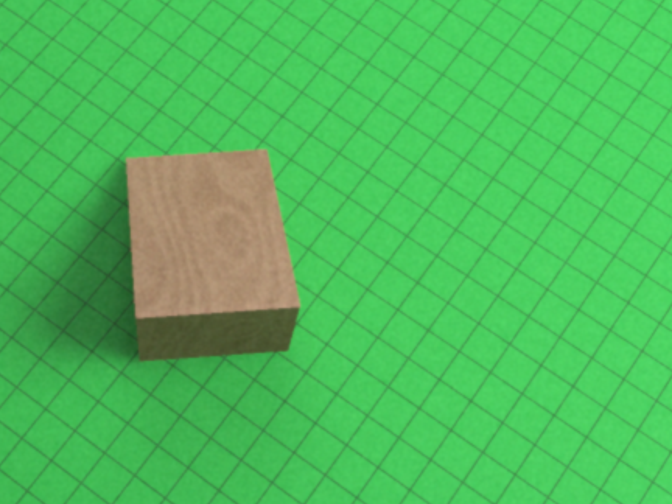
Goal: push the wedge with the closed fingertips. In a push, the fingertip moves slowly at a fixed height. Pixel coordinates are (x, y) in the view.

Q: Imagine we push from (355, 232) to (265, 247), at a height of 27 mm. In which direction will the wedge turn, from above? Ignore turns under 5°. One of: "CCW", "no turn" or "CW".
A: no turn
